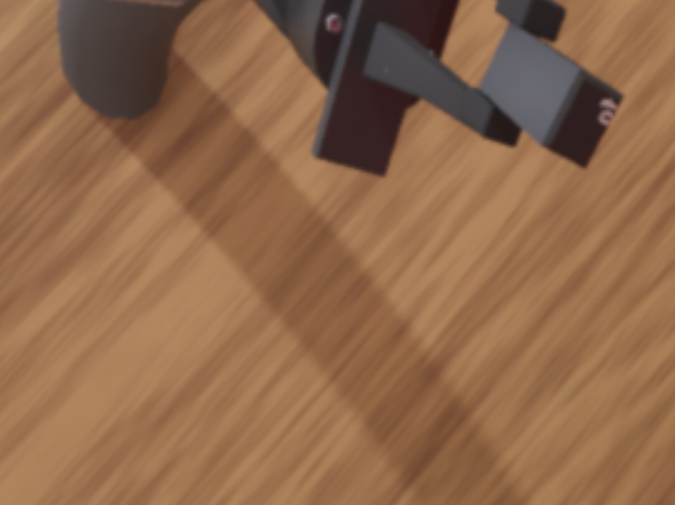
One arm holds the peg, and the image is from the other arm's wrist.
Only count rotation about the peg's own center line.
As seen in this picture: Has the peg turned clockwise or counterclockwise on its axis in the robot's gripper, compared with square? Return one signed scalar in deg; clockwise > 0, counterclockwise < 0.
7
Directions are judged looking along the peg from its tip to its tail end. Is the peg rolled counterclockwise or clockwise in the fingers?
clockwise
